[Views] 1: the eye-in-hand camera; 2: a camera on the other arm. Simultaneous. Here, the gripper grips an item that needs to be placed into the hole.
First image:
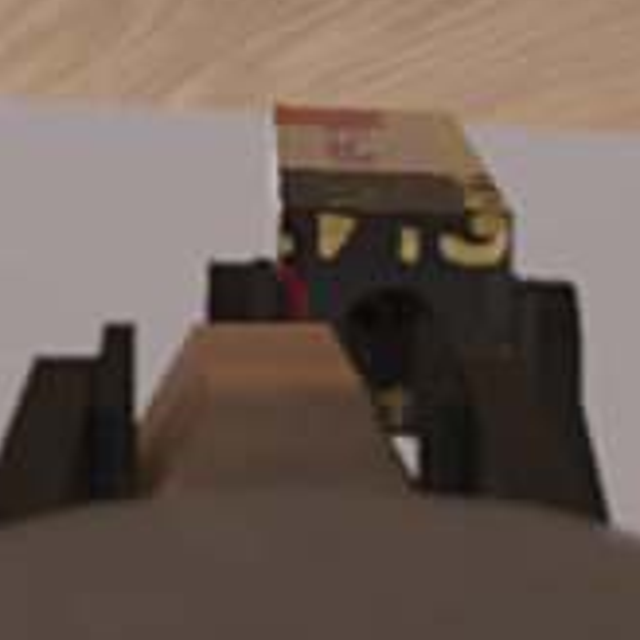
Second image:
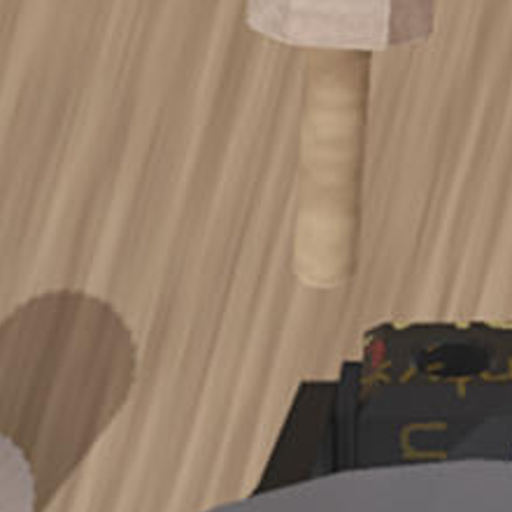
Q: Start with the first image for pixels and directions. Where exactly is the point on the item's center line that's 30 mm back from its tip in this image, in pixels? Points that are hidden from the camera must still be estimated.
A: (263,455)
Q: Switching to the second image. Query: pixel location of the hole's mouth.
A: (452,356)
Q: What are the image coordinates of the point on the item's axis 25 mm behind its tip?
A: (338,46)
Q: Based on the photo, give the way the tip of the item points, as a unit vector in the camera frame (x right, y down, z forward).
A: [-0.07, 0.99, 0.13]
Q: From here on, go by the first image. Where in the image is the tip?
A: (232,362)
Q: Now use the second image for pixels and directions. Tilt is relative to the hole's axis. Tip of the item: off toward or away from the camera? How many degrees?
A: Toward, 3°
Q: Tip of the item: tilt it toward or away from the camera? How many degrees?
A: Away, 3°
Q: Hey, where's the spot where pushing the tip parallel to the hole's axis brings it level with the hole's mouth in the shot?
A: (325,358)
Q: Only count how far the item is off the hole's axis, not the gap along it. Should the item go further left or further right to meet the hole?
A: right
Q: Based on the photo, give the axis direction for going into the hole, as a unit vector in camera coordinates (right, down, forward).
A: [0.00, 0.98, 0.18]
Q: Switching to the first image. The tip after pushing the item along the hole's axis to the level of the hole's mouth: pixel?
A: (233,335)
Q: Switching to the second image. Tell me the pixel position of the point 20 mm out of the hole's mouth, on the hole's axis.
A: (452,176)
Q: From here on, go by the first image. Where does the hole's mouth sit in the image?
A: (391,339)
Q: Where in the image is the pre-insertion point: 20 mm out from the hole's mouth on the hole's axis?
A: (408,405)
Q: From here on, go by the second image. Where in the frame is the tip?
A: (324,280)
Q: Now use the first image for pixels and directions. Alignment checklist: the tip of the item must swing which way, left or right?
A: right
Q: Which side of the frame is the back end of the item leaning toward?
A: Right
